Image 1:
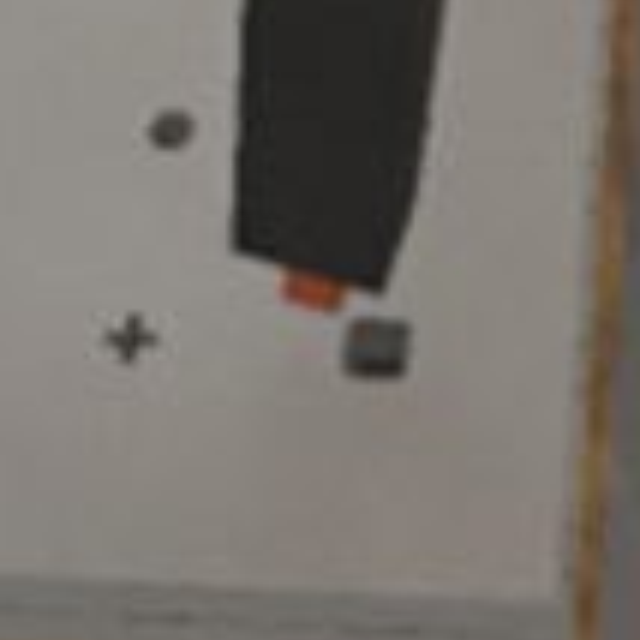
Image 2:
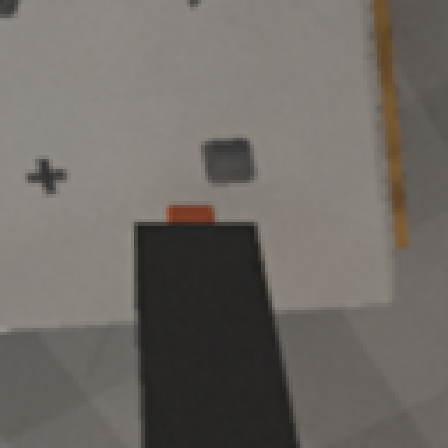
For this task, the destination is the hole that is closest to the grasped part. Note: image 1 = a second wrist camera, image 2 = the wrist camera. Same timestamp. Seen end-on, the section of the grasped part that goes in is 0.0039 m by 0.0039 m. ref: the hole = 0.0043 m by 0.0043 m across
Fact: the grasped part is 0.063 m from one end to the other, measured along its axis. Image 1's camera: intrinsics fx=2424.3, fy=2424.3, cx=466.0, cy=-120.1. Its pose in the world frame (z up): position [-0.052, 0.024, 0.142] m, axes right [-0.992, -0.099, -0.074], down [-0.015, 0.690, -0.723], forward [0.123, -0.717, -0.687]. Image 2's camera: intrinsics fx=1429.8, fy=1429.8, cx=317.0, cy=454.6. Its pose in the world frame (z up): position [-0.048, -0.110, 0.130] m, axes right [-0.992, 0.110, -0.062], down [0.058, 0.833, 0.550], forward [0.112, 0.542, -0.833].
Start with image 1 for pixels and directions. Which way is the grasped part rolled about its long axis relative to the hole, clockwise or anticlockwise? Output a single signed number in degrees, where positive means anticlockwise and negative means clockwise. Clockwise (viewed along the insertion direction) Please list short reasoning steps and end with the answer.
Across its tip, its midline runs from (288, 274) to (348, 292)
Matched to the hole, that would run from (287, 279) to (350, 287)
So it's rolled about 11° clockwise
So: -11
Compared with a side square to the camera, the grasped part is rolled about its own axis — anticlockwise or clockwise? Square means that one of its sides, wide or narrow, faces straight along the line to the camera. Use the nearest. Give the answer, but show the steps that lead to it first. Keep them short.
Across its tip, its midline runs from (288, 274) to (348, 292)
Square to the camera, that would run from (287, 280) to (350, 286)
So it's rolled about 13° clockwise
So: Clockwise
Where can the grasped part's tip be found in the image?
(318, 283)
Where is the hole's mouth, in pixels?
(375, 348)
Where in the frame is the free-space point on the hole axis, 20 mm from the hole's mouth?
(336, 180)
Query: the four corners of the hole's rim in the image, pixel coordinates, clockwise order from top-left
(346, 317), (412, 319), (405, 380), (338, 377)
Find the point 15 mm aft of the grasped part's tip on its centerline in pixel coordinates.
(332, 144)
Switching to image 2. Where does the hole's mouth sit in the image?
(228, 161)
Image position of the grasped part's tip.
(189, 224)
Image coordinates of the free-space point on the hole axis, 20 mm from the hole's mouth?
(203, 292)
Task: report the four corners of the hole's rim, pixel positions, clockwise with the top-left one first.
(199, 141), (249, 136), (257, 182), (208, 185)
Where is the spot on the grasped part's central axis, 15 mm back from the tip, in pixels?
(201, 320)
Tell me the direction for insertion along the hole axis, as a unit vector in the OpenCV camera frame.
[0.05, -0.65, 0.76]
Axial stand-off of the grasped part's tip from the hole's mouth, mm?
9.0 mm
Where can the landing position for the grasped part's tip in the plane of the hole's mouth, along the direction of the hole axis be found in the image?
(201, 169)
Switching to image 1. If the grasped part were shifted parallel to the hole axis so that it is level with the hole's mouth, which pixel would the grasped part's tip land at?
(337, 354)
